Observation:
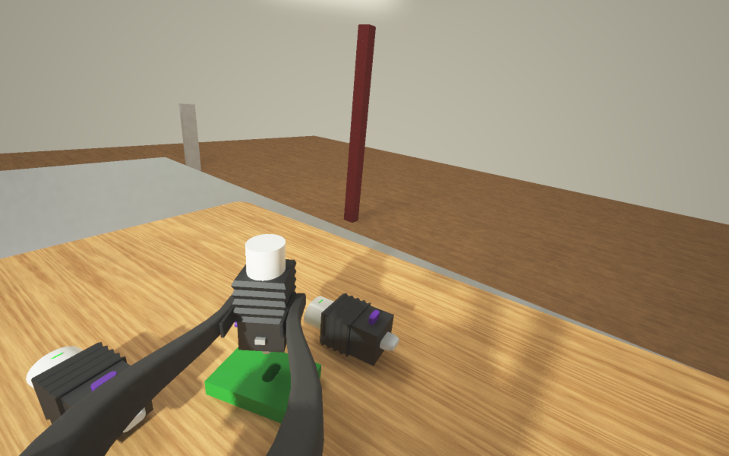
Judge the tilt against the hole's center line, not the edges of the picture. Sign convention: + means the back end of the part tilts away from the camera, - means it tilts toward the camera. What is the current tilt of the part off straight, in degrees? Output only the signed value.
+3

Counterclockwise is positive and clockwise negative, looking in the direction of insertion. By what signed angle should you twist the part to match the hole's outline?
-18°

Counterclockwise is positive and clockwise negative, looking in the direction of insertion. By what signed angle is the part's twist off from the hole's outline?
+18°

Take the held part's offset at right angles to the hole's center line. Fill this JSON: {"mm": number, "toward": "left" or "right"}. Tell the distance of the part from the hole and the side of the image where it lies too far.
{"mm": 1.7, "toward": "left"}

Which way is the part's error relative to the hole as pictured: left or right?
Left

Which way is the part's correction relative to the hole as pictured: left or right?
Right
